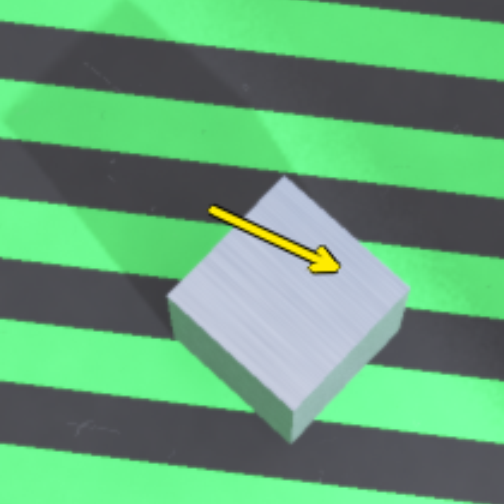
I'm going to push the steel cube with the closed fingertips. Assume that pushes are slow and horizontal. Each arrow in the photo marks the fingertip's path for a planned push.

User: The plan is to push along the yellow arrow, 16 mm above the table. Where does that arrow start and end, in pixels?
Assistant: From [212, 209] to [334, 267]

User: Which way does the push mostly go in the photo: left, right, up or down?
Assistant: right

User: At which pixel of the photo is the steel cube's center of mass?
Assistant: [287, 313]

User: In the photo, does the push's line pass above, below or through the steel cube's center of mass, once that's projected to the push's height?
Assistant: Above it

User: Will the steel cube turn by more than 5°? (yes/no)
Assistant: yes
